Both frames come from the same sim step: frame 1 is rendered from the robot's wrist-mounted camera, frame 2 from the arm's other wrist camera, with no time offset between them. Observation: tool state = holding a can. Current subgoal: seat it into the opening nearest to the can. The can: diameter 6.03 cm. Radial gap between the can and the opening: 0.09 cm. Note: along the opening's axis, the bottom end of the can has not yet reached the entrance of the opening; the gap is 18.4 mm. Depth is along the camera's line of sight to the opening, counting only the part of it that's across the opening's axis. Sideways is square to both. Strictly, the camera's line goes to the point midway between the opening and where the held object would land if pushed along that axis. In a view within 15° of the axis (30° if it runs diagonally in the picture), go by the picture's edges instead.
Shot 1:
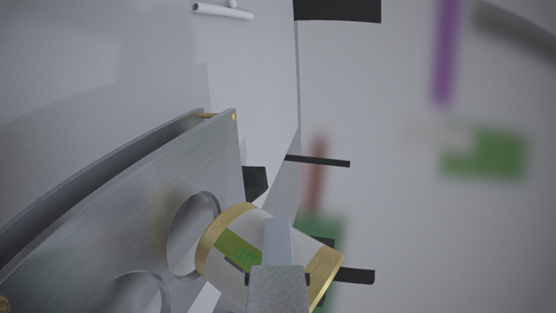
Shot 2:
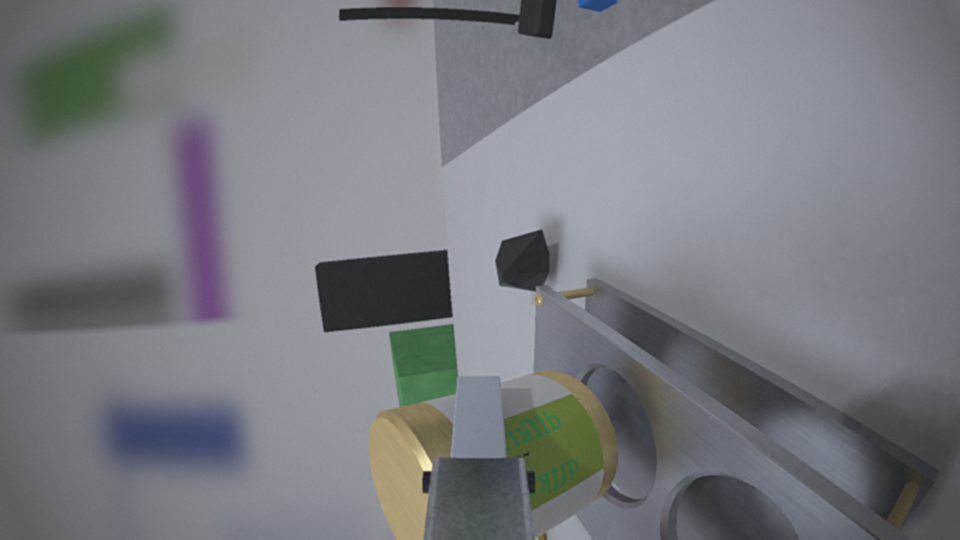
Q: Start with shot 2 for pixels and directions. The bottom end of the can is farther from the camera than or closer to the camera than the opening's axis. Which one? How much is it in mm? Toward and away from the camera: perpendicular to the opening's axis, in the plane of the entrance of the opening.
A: 3.6 mm farther

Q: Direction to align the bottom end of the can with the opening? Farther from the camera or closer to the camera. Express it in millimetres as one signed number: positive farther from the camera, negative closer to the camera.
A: -3.6

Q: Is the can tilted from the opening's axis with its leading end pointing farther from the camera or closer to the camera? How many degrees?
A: 19° farther

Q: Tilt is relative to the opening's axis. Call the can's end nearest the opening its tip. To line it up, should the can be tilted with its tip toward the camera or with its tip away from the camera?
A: Tilt it 19° with its tip toward the camera.

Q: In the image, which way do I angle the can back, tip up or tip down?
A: Tip down

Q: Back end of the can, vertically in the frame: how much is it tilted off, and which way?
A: 7°, down

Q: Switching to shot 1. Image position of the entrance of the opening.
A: [198, 237]

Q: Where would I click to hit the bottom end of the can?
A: [226, 239]

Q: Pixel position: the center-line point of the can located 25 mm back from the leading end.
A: [255, 260]

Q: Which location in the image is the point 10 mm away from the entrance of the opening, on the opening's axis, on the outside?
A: [210, 241]

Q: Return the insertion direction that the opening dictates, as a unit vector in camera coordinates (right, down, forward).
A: [-0.96, -0.10, 0.27]

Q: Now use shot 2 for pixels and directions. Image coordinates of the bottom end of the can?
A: [561, 438]

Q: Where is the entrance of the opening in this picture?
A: [606, 438]

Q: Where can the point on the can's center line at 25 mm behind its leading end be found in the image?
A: [515, 459]

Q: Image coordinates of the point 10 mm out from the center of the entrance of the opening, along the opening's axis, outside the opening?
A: [586, 445]

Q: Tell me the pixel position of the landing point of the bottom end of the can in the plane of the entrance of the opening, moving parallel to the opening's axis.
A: [598, 426]

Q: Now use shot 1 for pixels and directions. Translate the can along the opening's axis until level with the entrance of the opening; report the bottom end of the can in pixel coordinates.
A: [204, 232]

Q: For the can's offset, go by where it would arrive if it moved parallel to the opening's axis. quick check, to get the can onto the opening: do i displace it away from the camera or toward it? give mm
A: toward the camera, 5.2 mm

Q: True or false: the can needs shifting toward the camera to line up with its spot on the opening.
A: True
